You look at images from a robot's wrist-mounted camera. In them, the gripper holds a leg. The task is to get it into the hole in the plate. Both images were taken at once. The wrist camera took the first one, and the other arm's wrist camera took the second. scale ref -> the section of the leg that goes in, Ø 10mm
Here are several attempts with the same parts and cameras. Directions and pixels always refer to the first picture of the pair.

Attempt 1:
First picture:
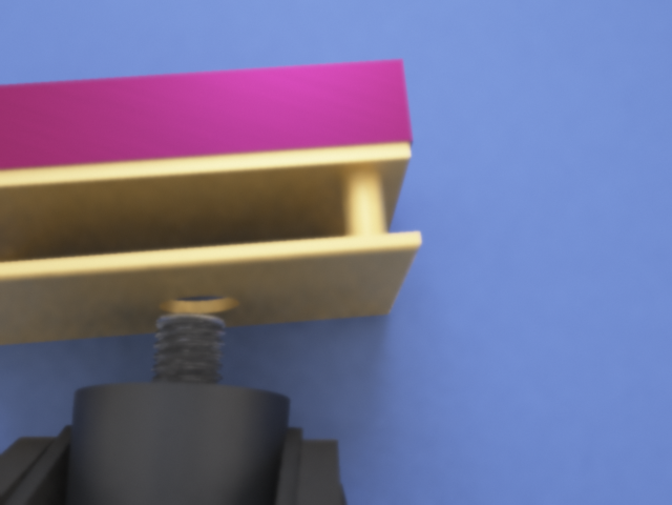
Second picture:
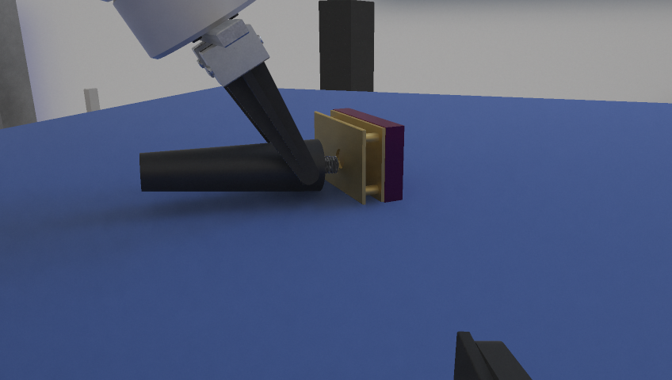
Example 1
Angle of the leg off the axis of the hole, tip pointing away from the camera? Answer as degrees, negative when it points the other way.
2

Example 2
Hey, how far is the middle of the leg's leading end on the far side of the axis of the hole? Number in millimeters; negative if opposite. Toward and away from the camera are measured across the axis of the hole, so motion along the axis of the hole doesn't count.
3.8
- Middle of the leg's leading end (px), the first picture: (191, 320)
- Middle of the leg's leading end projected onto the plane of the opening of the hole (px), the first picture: (191, 311)
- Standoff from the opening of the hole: 1.3 mm

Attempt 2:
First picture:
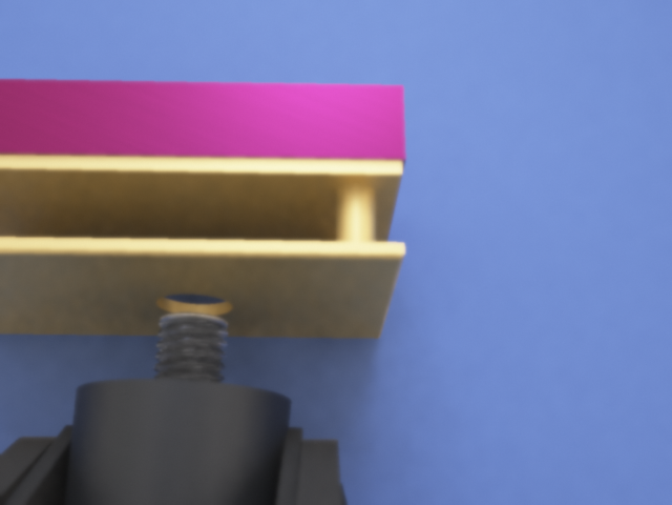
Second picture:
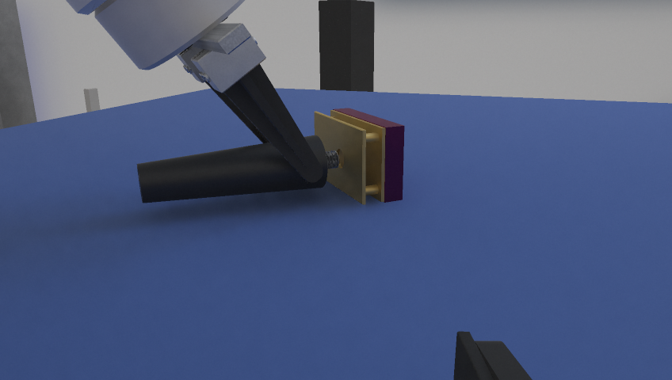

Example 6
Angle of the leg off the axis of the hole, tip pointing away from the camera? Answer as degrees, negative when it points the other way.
-1
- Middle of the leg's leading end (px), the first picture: (194, 320)
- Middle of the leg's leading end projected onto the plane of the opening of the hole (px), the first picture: (195, 305)
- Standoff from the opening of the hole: 2.2 mm

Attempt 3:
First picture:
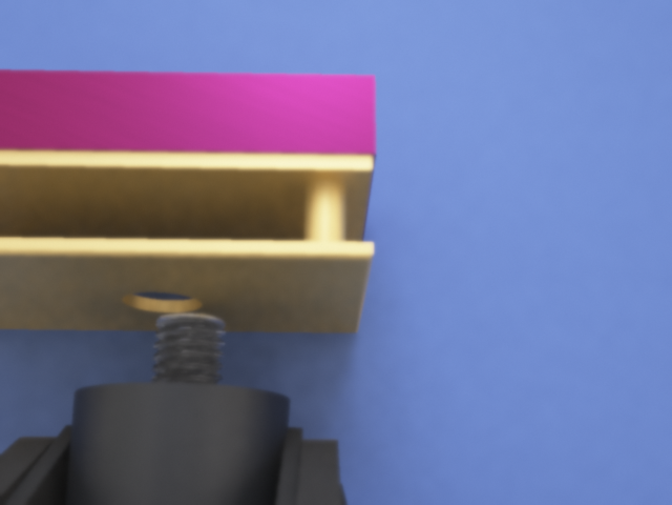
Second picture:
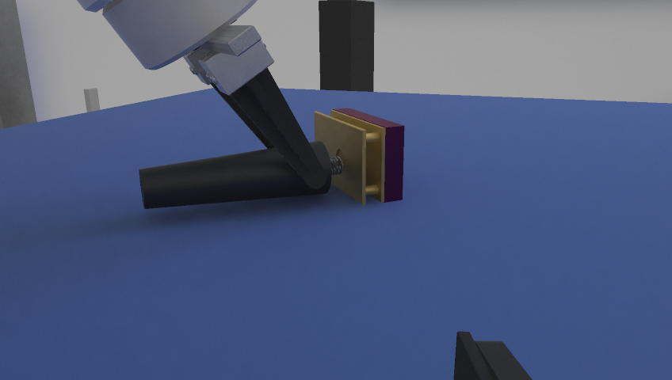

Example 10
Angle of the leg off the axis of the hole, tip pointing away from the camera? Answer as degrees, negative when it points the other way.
0

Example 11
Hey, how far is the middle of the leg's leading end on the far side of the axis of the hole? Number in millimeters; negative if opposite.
1.8
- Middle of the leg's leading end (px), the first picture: (191, 320)
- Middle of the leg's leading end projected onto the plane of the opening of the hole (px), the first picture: (192, 307)
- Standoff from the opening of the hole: 1.8 mm

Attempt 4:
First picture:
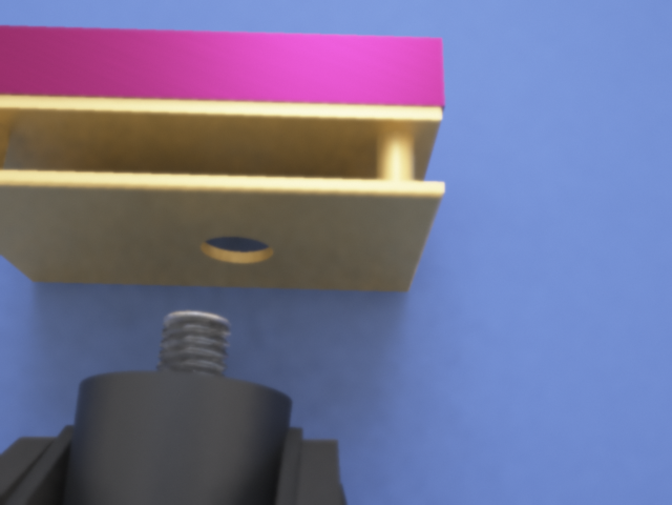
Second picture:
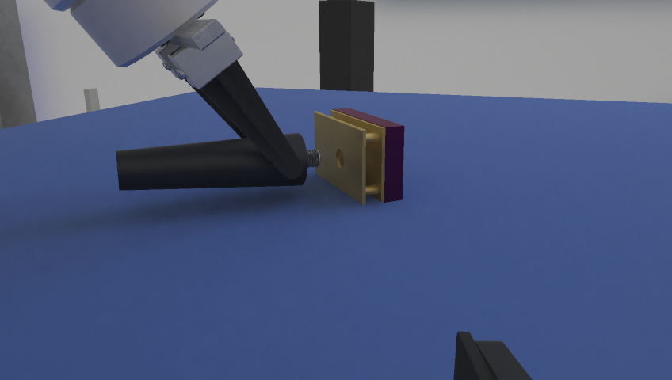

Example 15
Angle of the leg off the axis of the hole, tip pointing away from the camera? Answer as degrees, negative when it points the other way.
2
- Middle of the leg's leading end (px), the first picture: (198, 321)
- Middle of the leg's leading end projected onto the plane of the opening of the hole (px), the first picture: (205, 248)
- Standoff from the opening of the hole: 11.4 mm
